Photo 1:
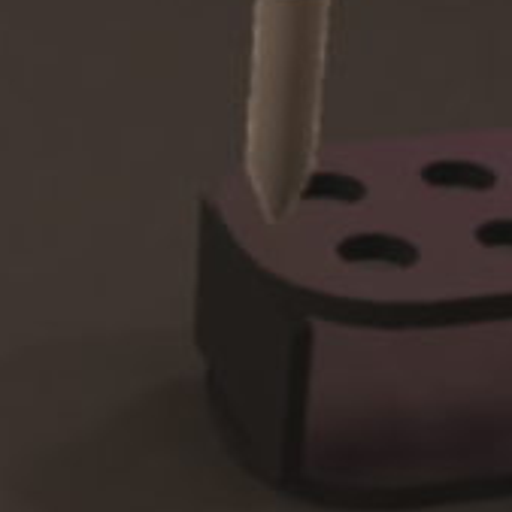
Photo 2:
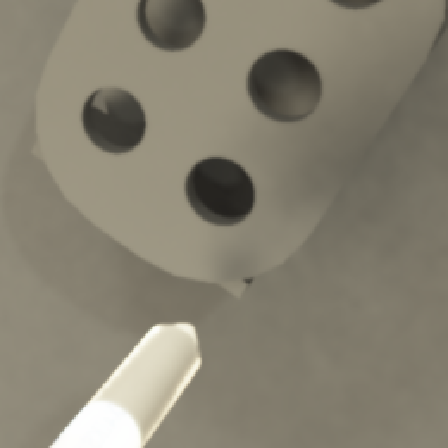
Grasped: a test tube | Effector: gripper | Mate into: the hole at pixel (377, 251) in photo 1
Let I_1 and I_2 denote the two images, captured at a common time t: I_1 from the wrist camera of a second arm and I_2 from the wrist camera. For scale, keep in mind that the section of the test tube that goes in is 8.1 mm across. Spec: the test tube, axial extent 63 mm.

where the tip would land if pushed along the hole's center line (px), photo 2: [208, 305]

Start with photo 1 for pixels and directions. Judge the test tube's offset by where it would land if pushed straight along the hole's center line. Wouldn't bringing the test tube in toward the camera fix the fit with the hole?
No

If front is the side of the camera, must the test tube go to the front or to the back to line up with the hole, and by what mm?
To the back, 13.3 mm.
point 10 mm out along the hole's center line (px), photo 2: [199, 212]
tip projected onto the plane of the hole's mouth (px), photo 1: [270, 291]
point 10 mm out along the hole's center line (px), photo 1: [385, 181]
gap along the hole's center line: 9.6 mm
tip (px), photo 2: [188, 330]
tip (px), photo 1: [276, 221]

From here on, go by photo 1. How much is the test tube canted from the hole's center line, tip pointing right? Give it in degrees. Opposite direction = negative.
0.0
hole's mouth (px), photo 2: [219, 191]
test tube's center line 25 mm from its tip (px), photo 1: [290, 23]
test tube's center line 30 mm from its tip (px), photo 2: [111, 430]

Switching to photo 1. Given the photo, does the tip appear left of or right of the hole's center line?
left

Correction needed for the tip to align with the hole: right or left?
right
